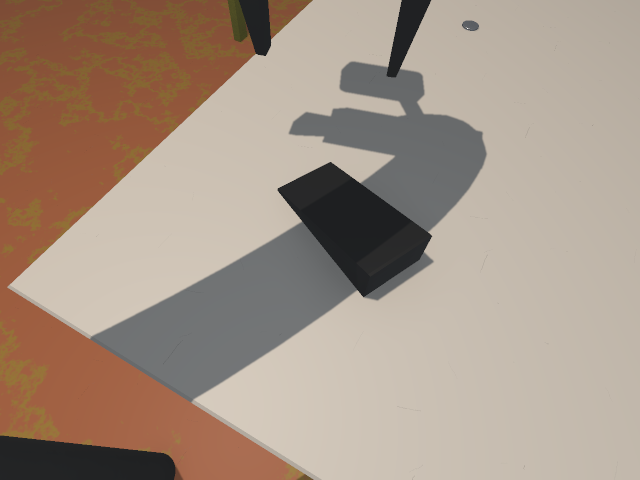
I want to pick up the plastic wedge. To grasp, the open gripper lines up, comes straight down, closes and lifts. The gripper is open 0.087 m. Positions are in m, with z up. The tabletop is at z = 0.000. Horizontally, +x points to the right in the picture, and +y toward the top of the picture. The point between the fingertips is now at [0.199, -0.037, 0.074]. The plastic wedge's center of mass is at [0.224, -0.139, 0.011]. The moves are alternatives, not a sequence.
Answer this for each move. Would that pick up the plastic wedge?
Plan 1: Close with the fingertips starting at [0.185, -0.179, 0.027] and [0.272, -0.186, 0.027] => No
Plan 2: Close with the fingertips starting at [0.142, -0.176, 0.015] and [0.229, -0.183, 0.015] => No
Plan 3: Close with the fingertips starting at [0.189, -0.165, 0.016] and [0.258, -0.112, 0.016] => Yes
